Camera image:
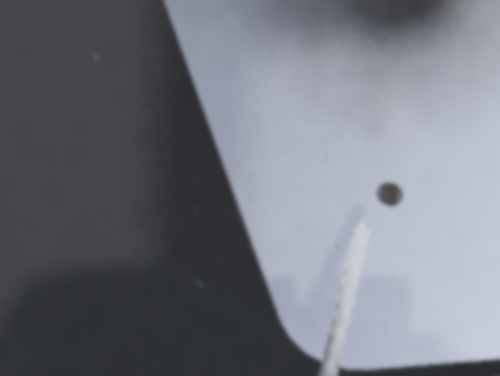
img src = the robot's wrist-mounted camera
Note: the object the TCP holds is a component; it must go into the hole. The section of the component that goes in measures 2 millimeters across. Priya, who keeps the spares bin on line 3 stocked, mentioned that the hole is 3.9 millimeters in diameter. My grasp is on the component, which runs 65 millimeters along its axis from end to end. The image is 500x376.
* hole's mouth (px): (389, 194)
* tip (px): (365, 218)
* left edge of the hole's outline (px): (376, 191)
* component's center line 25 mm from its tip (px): (335, 344)
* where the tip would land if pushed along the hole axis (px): (372, 183)
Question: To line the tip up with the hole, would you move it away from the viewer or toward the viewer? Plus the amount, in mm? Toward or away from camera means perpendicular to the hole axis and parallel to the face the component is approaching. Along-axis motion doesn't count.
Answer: away, 1 mm
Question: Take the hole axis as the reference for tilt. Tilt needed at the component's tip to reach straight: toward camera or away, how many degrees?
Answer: Away, 3°
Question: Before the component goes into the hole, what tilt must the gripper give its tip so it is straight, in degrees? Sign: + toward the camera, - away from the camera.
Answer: -3°
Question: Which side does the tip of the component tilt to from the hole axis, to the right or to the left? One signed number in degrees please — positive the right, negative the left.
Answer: 1
